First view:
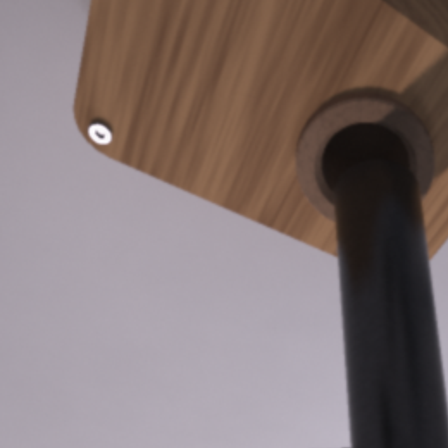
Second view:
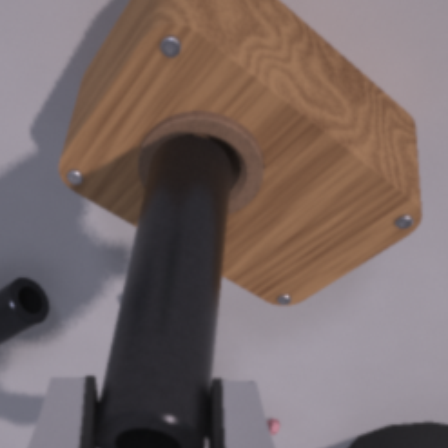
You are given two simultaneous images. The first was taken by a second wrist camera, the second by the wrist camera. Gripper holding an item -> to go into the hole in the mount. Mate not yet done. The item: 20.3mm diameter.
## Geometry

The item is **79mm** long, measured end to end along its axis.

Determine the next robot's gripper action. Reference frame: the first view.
Tilt the item's rear end 8 deg toward the camera, pivoting on its tip. Shift the item 1.9 mm left and 3.6 mm toward the camera. Then guide it straight in.
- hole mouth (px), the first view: (366, 171)
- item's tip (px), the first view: (377, 196)
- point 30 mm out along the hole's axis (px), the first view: (375, 264)
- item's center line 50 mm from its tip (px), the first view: (395, 385)
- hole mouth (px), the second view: (199, 173)
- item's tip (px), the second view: (190, 173)
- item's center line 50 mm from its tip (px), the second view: (167, 324)
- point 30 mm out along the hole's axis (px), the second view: (187, 266)
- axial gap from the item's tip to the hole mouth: 4.2 mm
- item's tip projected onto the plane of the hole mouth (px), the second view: (192, 161)
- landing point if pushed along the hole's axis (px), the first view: (376, 184)
